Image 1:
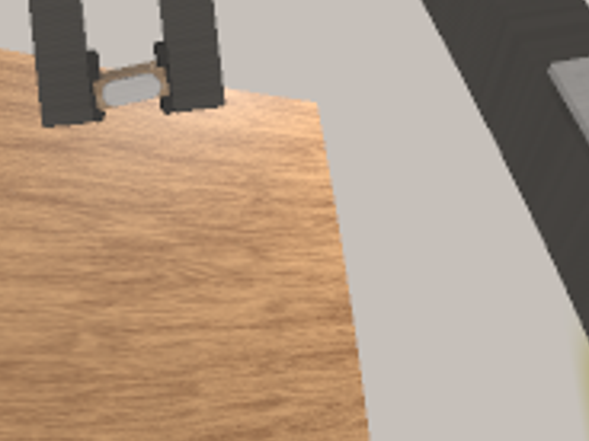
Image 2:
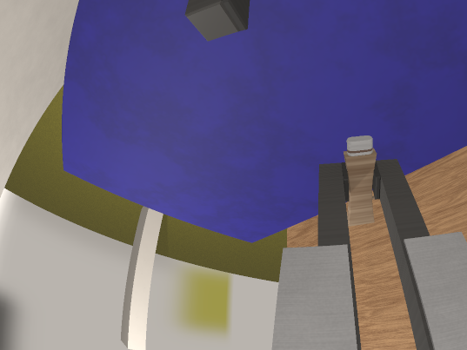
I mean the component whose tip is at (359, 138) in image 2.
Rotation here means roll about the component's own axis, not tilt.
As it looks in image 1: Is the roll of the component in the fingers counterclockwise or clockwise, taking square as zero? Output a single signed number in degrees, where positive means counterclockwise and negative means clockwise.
6
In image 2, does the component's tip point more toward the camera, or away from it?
Toward
